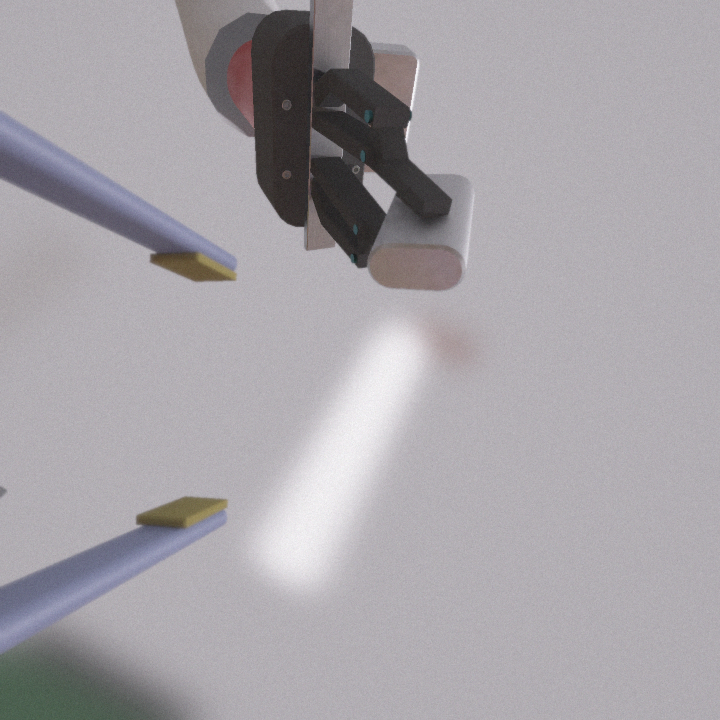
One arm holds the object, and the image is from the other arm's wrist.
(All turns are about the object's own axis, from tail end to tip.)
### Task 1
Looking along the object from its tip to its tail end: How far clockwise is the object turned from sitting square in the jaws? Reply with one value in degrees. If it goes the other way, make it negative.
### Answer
-10.3

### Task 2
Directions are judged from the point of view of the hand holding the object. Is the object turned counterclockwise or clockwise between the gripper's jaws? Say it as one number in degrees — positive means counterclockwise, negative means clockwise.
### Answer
-10.3

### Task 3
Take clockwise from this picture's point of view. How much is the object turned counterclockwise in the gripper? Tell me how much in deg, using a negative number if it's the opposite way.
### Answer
10.3
